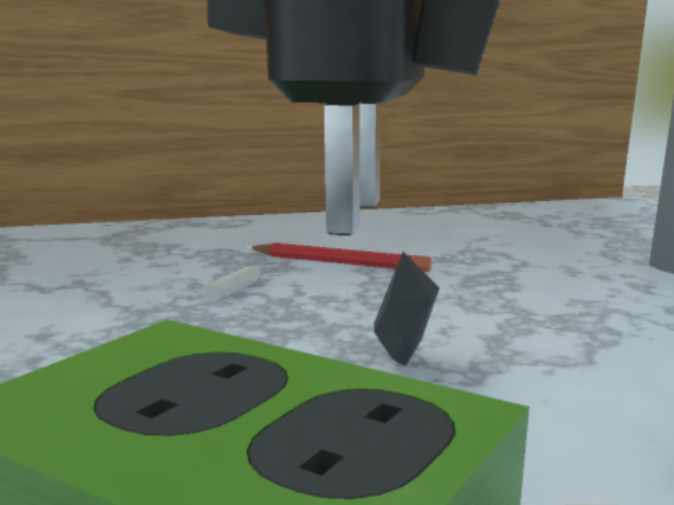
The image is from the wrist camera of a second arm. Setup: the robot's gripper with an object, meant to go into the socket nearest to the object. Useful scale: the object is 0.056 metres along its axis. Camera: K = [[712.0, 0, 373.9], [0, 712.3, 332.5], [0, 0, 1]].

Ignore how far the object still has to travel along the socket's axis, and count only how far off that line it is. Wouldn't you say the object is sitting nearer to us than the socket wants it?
Yes
